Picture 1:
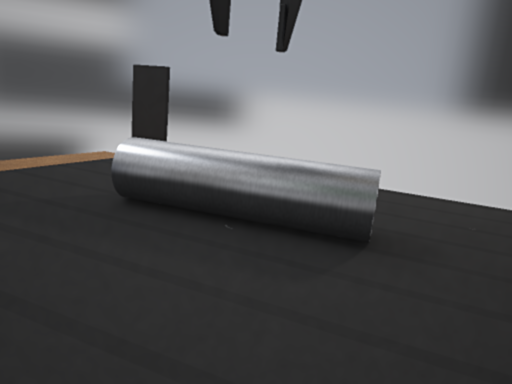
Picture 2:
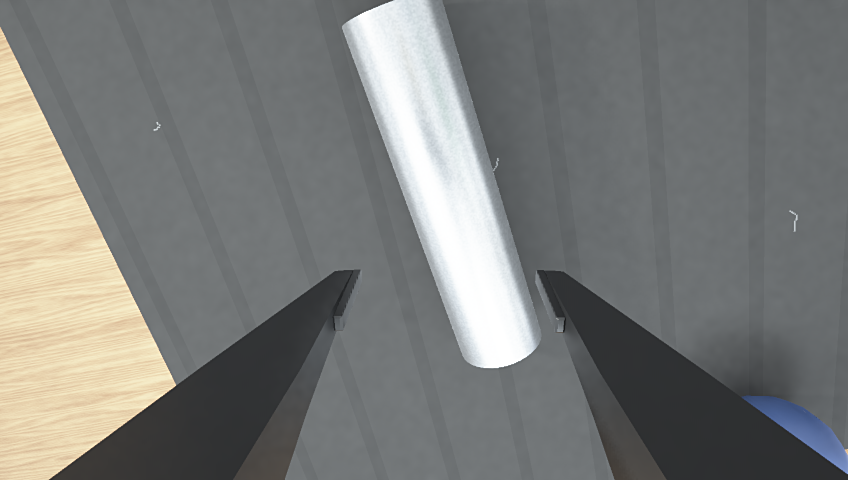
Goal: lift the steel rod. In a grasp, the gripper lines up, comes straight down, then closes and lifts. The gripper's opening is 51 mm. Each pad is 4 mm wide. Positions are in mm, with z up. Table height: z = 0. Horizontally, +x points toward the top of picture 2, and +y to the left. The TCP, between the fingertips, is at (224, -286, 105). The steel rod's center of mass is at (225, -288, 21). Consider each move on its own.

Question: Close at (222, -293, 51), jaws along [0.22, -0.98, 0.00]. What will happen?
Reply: The fingers miss it, and close on air.

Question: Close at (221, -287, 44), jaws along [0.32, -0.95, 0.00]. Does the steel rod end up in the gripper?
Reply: No

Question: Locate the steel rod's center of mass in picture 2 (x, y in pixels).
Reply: (452, 195)
